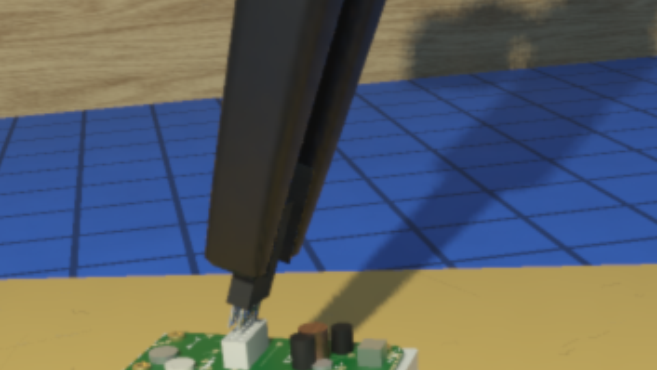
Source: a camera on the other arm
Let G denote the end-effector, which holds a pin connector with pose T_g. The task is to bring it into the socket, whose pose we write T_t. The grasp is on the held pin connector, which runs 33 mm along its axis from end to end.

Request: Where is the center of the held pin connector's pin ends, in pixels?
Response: [242, 322]
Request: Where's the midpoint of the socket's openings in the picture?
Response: [244, 330]
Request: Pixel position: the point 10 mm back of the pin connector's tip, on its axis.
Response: [251, 287]
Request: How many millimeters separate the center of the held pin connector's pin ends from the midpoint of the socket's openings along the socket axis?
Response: 1.4 mm
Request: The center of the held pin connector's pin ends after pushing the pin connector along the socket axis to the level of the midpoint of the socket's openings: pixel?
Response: [242, 327]
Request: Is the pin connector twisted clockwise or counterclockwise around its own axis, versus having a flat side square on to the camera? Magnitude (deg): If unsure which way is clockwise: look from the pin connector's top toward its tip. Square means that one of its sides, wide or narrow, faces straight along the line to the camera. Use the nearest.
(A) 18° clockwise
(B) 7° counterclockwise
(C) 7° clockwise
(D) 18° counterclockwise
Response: A
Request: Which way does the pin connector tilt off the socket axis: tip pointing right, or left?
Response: left
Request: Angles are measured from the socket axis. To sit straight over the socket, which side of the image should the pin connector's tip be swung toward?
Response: Right
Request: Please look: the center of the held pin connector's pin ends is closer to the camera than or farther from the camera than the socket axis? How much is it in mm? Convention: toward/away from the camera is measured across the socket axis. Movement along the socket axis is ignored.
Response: 1.8 mm farther
